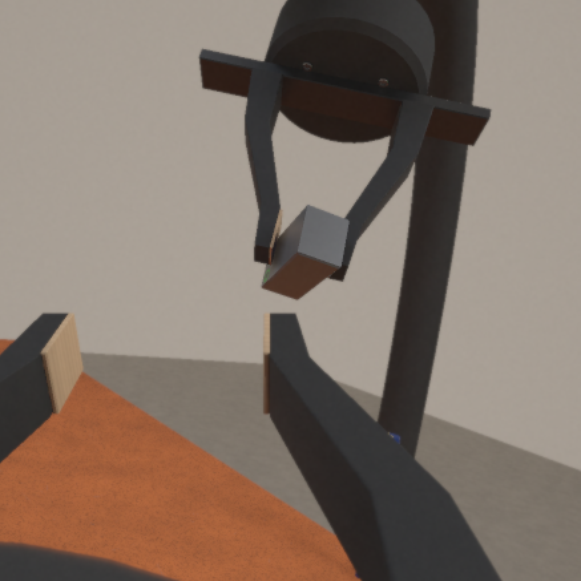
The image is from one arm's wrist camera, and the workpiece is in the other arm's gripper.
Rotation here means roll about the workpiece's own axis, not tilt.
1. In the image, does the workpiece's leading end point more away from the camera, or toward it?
toward
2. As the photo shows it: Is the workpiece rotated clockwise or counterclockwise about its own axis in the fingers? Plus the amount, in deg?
clockwise, 18°
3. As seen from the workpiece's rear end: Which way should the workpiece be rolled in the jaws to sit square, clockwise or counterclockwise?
clockwise
